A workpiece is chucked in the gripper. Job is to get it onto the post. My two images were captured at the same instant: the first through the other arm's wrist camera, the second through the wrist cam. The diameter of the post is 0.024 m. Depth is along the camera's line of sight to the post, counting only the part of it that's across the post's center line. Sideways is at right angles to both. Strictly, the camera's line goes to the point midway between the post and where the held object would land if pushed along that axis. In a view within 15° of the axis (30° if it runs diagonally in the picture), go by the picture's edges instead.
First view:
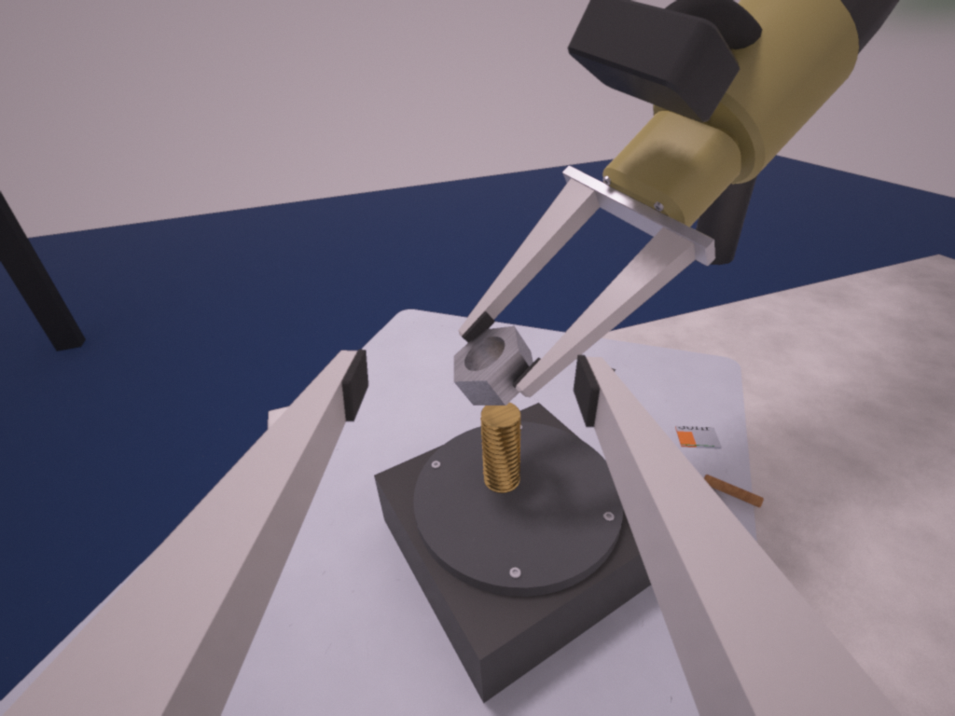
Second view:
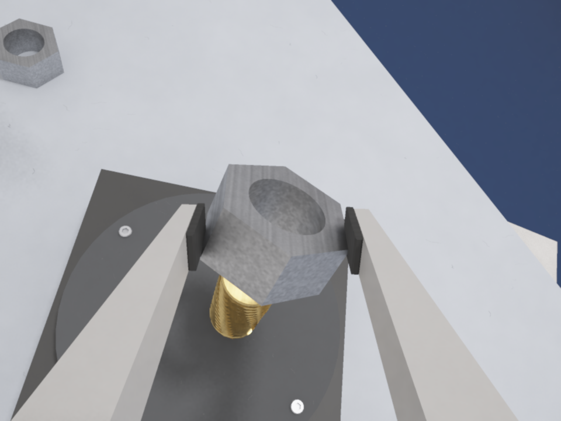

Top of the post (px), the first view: (500, 412)
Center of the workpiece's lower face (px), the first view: (502, 378)
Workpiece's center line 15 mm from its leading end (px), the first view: (489, 360)
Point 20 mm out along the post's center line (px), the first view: (499, 385)
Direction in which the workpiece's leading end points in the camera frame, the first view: [0.50, 0.67, 0.55]
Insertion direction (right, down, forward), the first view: [0.04, 0.83, 0.56]
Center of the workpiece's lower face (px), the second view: (261, 253)
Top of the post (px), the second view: (252, 275)
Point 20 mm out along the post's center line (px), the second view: (262, 255)
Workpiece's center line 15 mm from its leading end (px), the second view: (280, 218)
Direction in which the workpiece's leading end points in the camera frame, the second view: [-0.40, 0.74, 0.54]
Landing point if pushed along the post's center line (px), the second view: (249, 278)
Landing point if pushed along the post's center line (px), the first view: (503, 412)

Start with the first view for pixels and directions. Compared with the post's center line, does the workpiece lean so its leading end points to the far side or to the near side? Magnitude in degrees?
6° to the far side

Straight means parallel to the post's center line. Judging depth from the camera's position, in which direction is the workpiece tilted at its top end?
Toward the camera's position

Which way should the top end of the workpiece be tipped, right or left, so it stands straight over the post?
It should be tipped right.

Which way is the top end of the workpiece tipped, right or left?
It's tipped left.
